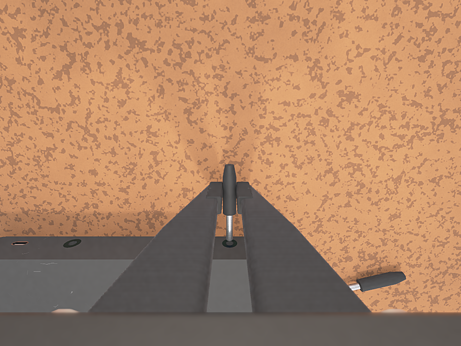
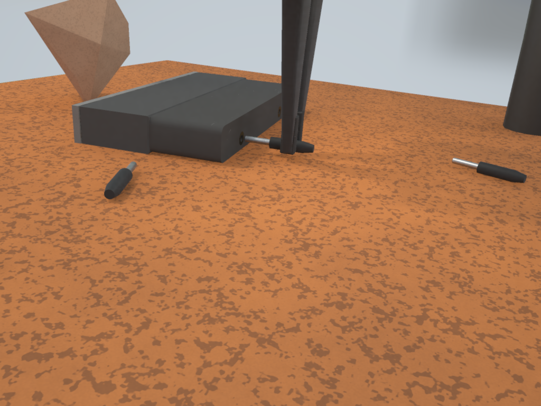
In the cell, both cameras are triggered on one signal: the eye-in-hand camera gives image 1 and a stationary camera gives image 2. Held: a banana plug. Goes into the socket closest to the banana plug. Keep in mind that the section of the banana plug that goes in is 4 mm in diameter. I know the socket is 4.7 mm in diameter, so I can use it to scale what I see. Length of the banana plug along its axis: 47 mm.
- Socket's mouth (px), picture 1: x=229, y=243
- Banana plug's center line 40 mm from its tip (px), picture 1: x=229, y=176
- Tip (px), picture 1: x=229, y=239
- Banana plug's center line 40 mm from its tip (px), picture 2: x=303, y=147
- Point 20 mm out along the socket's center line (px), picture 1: x=229, y=213
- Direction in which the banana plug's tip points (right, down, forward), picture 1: [0.00, 0.96, 0.27]
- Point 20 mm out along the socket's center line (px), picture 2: x=270, y=142
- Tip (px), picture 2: x=244, y=138
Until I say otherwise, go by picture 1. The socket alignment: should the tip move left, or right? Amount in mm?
0 mm
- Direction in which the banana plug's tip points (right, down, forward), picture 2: [-0.96, -0.17, 0.23]
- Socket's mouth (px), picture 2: x=241, y=138
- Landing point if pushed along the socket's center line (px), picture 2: x=241, y=138
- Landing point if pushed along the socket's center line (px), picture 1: x=229, y=243
